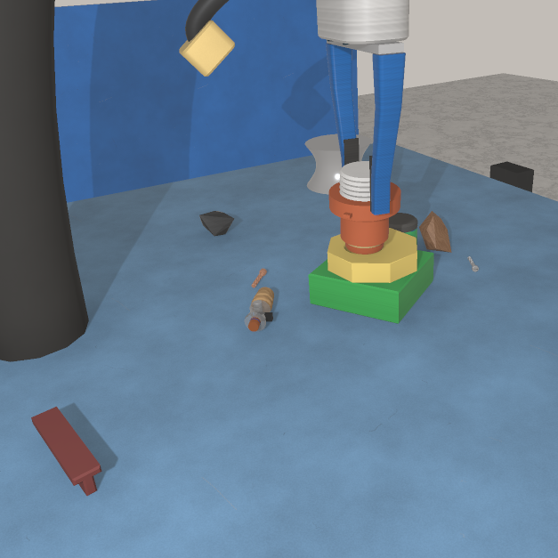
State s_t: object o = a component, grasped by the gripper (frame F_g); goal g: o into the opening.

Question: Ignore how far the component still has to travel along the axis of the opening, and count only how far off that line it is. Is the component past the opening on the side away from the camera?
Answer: No
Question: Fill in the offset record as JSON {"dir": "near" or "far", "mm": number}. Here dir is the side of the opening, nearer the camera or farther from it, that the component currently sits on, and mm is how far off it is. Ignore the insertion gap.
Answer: {"dir": "near", "mm": 6.4}
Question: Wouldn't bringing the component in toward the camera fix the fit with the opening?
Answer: No
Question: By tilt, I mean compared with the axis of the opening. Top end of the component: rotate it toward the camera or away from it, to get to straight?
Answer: Away
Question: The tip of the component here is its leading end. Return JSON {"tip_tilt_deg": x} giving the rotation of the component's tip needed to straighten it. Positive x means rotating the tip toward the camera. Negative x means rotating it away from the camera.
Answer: {"tip_tilt_deg": 4}
